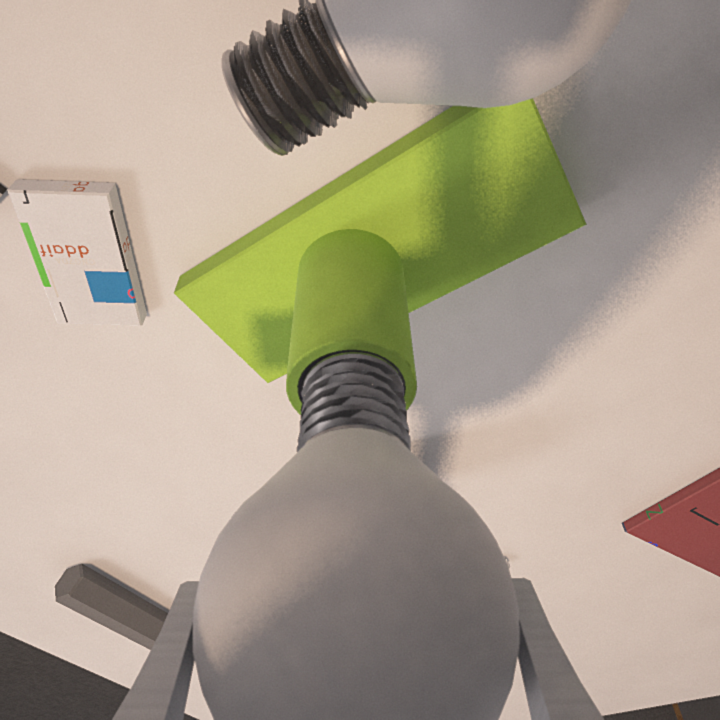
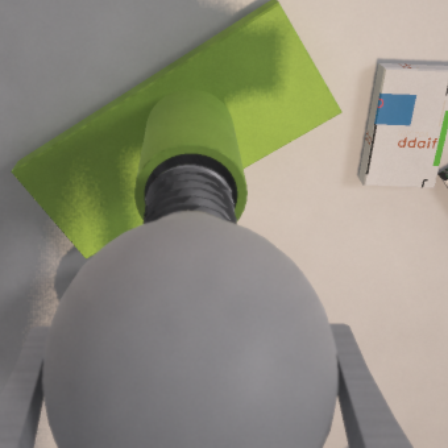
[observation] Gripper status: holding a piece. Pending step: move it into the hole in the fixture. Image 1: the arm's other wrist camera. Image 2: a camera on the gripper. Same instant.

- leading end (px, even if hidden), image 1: (353, 389)
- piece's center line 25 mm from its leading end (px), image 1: (354, 466)
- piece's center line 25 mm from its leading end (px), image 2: (189, 253)
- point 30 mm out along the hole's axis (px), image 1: (352, 488)
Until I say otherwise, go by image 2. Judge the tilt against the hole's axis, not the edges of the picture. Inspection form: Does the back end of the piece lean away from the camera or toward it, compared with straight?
The back end leans 3° away from the camera.
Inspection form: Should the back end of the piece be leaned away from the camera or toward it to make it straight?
The back end should be leaned 3° toward the camera.
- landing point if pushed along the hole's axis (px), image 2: (189, 199)
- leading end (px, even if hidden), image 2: (189, 200)
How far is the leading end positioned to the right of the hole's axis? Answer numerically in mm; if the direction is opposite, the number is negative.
-0.4
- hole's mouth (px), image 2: (190, 196)
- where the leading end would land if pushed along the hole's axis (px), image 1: (353, 387)
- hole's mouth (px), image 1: (351, 390)
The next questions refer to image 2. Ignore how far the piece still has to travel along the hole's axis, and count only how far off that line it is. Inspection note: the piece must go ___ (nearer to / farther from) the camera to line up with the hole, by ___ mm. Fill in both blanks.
Nearer to, 1.1 mm
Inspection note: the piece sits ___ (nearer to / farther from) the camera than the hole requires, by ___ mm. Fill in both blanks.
Farther from, 1.1 mm
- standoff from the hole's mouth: 0.7 mm
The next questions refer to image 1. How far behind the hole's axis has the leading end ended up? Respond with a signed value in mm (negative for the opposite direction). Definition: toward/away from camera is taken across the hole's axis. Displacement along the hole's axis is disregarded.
-1.1
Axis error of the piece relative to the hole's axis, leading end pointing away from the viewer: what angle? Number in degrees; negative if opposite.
3
